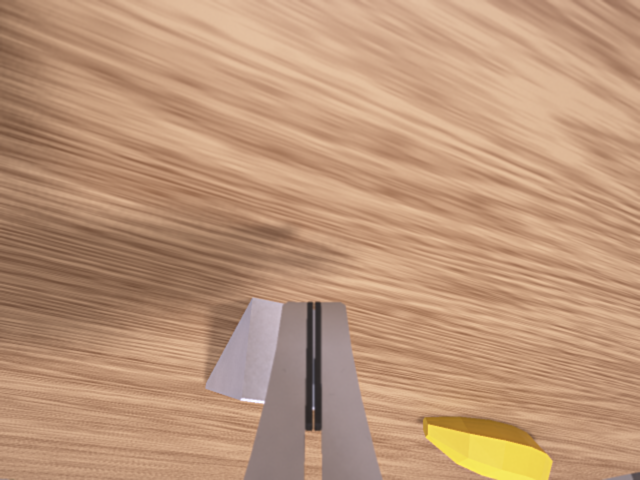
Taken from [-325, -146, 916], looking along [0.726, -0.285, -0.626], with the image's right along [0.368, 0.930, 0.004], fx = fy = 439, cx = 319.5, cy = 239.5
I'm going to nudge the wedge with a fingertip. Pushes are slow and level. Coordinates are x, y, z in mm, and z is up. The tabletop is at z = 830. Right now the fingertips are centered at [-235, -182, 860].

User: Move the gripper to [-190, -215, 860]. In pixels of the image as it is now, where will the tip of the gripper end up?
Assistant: [277, 385]

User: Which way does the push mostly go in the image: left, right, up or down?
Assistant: down

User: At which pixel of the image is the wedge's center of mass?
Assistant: [267, 369]

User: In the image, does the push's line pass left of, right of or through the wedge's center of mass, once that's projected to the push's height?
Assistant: Through it

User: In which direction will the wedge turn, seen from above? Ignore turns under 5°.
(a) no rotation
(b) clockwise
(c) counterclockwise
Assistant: a

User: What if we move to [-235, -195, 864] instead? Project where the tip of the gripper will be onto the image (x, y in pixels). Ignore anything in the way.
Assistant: [267, 331]

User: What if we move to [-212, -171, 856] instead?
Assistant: [383, 325]

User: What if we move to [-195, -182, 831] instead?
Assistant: [356, 289]
